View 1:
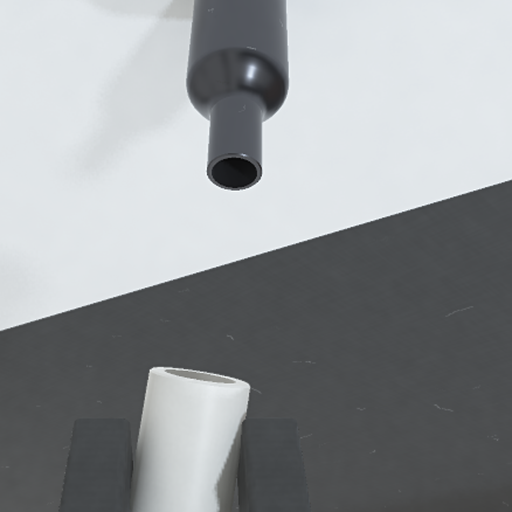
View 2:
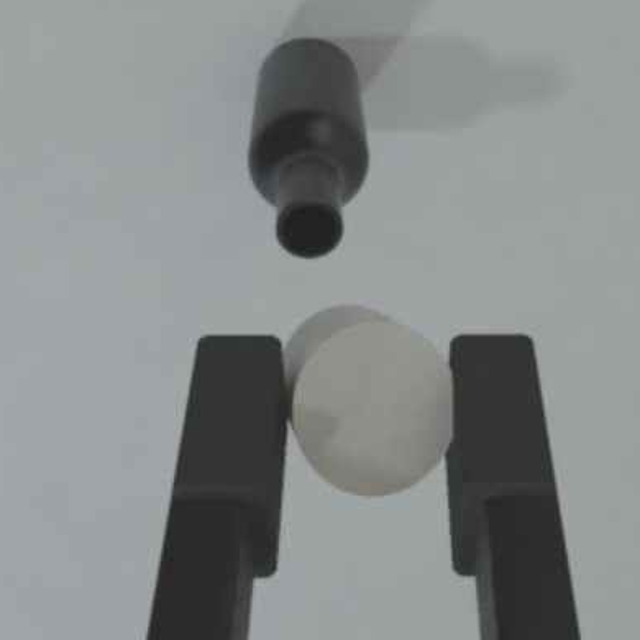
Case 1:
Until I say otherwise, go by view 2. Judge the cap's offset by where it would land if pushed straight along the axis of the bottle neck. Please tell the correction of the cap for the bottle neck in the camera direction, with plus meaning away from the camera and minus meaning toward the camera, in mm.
+3 mm
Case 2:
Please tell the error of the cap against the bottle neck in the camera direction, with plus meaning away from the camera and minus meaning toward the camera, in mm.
-3 mm
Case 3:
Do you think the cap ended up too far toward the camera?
Yes
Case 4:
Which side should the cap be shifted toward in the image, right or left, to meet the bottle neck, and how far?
Left, 4 mm
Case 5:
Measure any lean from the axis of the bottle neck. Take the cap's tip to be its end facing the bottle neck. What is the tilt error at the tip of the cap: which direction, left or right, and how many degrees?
Left, 6°
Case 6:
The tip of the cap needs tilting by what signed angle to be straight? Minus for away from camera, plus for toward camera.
+29°
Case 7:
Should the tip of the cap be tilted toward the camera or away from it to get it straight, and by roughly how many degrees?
Toward the camera, 29°
